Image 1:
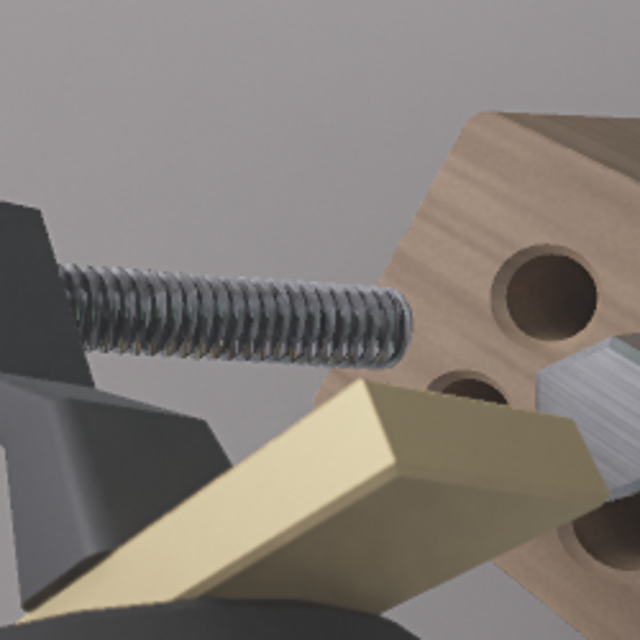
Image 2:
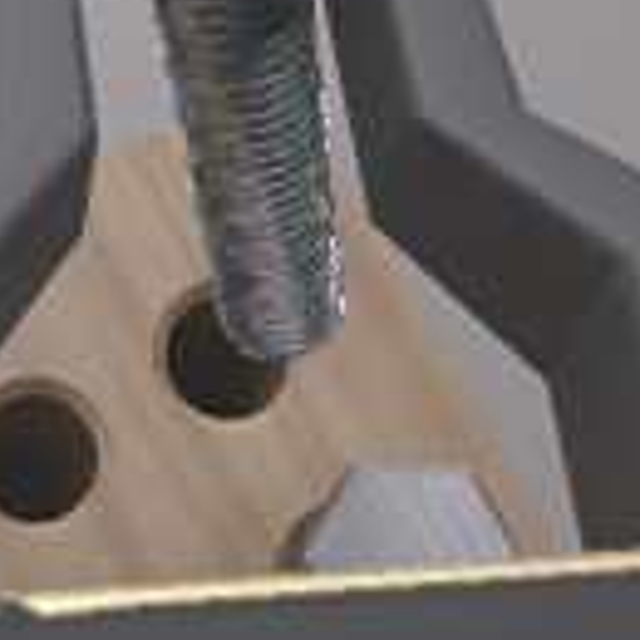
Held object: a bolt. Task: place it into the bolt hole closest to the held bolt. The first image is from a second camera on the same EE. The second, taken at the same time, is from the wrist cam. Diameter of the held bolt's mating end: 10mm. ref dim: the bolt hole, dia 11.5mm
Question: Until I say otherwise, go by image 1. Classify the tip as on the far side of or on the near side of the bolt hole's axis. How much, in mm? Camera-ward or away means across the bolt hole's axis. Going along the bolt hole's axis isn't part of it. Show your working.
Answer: Image 1: tip at (387, 329), bolt hole at (544, 298)
Image 2: tip at (281, 307), bolt hole at (229, 355)
Let g be the gap along the axis, d the offset away from image 1's camera, and s the offset downward in image 1
s ≈ 1.9 mm
In image 1 it looks 15.8 mm out along the axis: 0.48 g + 0.88 d - 0.01 s = 15.8
In image 2 it looks 0.1 mm across the axis (down is positive): -0.92 d + 0.38 s = 0.1
Solving: g = 31.7 mm, d = 0.7 mm
=> far side, 0.7 mm
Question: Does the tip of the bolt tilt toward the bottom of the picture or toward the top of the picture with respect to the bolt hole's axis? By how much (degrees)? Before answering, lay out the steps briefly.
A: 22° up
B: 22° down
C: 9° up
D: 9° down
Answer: Tip at (387, 329)
30 mm back along its center line: (148, 313)
If it were straight, that would be at (207, 347)
The difference has a component of 41.2 px toward the top of the picture
At about 9.18 px/mm, that's 41.2 / 9.18 = 4.5 mm
Its back end leans asin(4.5 / 30) = 9° that way, so its tip points toward the bottom of the picture
=> D
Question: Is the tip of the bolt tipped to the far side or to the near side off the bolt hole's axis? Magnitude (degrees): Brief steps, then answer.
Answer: If it were straight, the bolt would be seen about 35° from end-on
It's seen about 54° from end-on
Its back end leans 54 - 35 = 19° to the far side, so its tip points to the near side
=> near side, 19°
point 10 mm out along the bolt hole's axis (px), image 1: (499, 302)
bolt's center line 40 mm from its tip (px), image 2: (236, 23)
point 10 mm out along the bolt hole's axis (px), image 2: (248, 336)
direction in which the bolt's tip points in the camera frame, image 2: [0.19, 0.55, 0.81]
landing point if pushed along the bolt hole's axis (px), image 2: (214, 370)
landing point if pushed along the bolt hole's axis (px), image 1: (540, 313)
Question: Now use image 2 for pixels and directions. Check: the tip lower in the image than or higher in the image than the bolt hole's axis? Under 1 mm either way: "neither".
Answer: lower
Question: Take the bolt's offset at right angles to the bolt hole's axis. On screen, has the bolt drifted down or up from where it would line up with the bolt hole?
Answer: Down
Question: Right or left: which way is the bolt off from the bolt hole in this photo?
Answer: It's off to the left.
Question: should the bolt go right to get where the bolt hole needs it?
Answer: yes
